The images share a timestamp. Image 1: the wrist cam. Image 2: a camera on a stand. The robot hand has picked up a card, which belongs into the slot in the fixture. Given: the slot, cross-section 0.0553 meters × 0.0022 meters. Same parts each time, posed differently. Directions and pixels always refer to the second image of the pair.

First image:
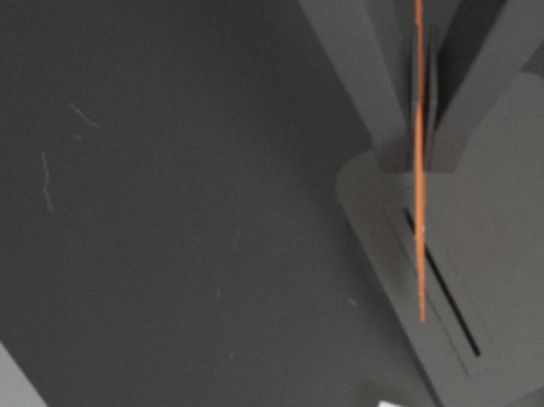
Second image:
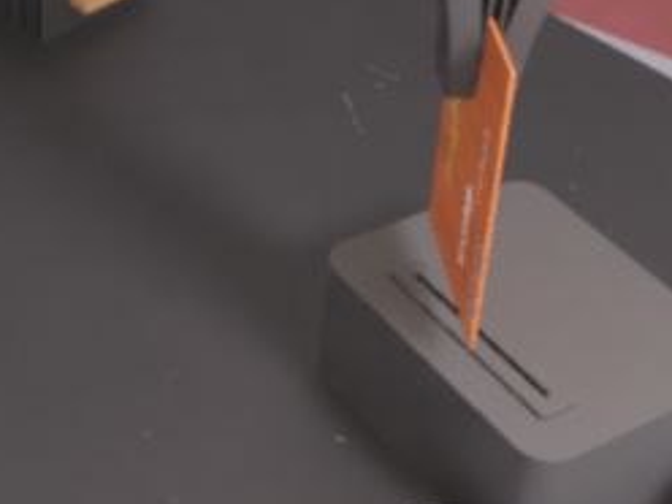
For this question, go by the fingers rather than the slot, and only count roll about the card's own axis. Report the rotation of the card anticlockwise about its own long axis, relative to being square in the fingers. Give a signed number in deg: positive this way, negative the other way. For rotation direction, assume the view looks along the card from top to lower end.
0

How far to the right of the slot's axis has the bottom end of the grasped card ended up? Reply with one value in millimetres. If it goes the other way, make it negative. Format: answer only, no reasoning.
-9.9

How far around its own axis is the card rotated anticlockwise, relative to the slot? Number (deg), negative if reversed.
-27

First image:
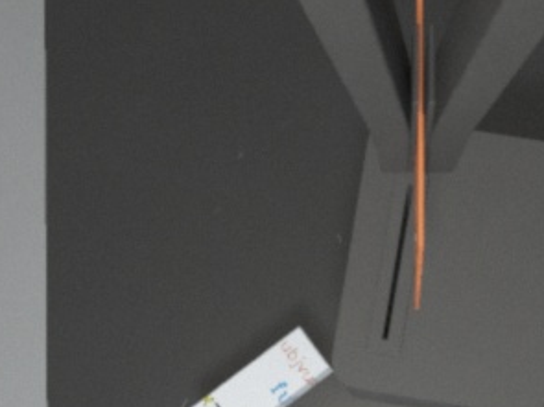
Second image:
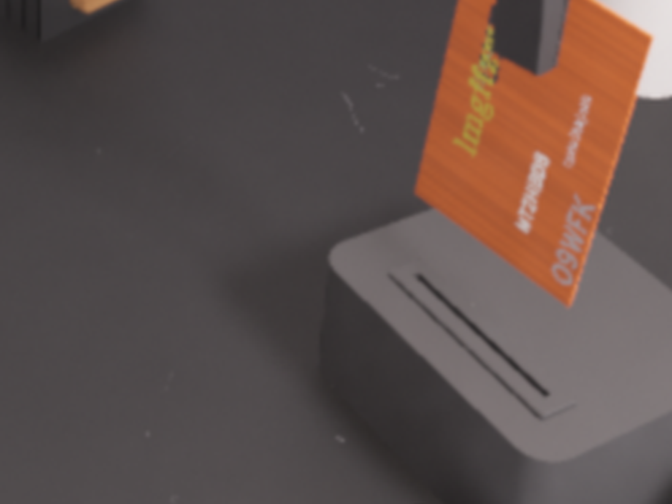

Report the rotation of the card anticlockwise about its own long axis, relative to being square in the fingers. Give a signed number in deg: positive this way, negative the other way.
0

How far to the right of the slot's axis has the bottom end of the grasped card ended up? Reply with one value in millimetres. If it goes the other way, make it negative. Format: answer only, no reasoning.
-1.1

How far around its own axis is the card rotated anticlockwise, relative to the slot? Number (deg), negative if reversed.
+10

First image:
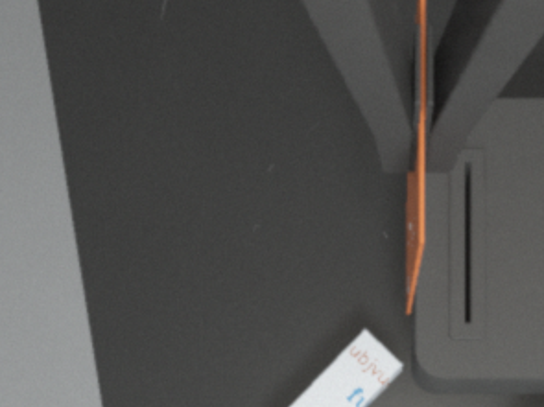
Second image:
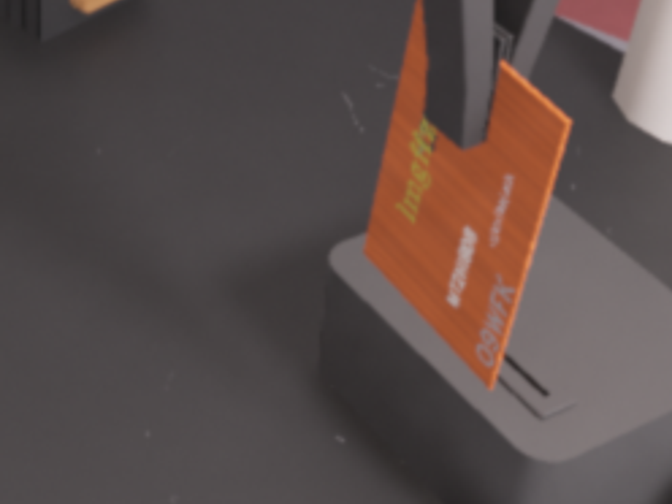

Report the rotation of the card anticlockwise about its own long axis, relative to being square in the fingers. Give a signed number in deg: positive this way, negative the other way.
0

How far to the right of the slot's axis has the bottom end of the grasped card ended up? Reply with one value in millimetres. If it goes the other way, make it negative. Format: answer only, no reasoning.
-14.3

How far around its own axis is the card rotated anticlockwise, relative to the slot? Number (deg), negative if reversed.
0

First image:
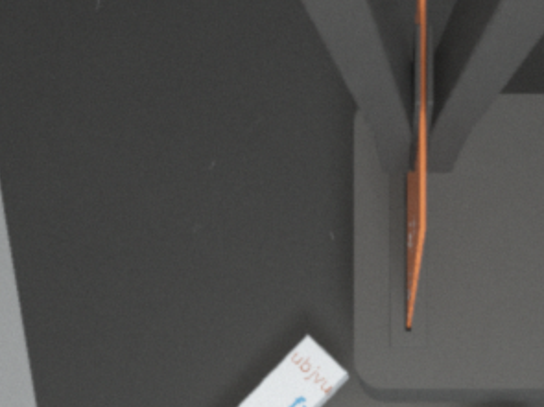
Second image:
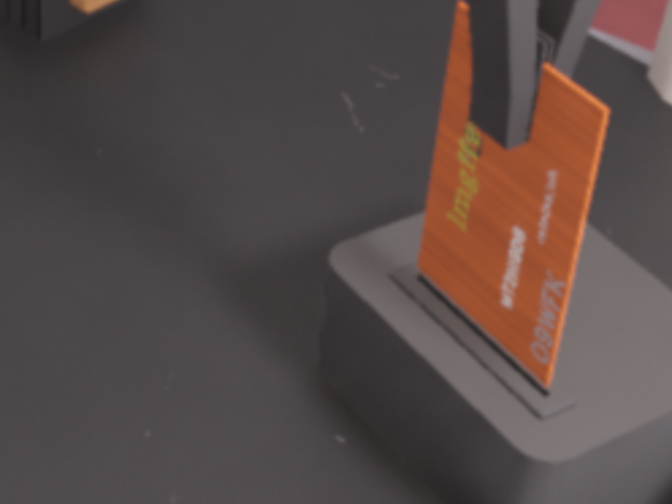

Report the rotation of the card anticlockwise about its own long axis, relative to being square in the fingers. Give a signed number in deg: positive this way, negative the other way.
0

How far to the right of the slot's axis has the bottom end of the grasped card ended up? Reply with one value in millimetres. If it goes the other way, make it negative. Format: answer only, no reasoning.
0.0

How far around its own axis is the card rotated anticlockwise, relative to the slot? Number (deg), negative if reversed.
0

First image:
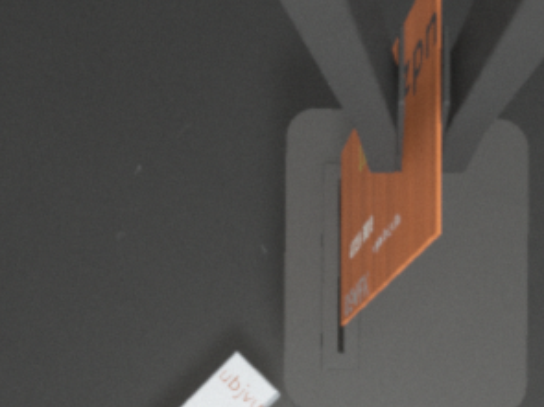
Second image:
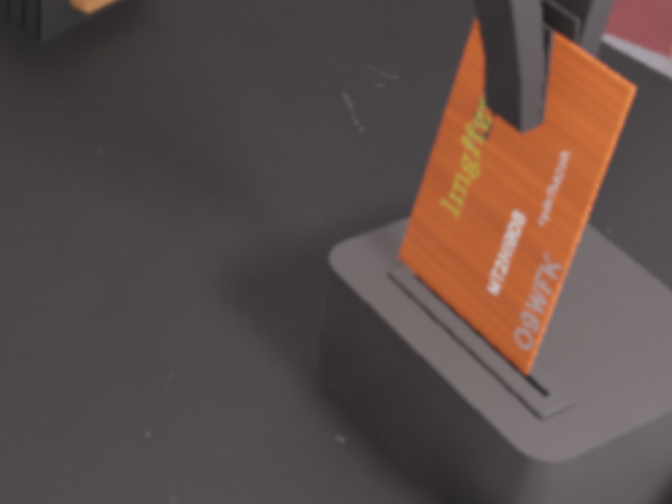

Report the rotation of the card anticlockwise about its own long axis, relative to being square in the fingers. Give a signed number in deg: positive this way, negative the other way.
0

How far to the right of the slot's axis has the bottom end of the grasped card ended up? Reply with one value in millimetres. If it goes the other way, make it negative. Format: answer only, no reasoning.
-5.7

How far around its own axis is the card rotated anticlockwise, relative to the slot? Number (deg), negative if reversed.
+1

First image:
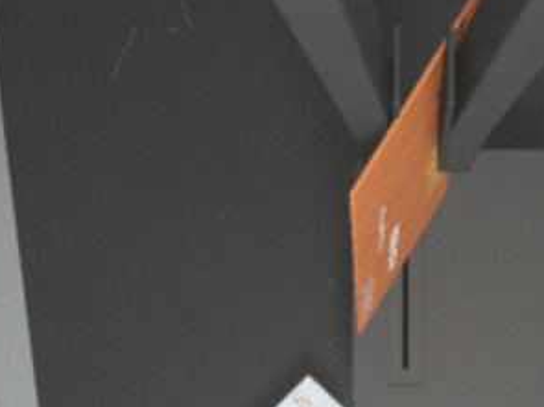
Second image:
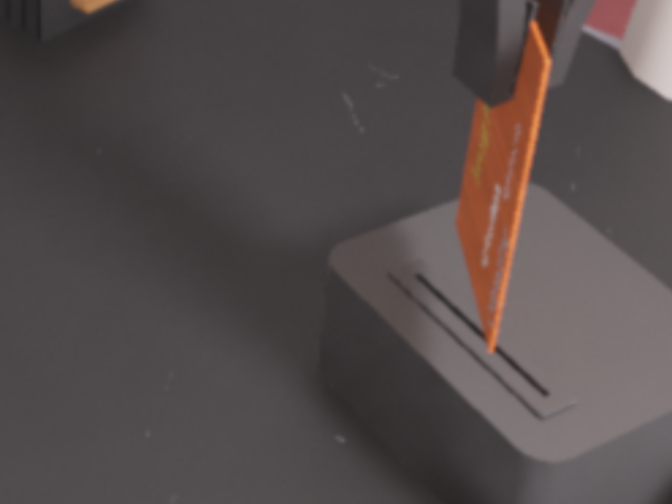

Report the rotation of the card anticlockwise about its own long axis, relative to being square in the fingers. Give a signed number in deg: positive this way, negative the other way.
-30

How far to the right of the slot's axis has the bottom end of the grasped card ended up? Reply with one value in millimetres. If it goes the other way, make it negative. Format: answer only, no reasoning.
-3.7

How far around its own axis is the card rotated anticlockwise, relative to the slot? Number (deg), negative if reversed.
-30
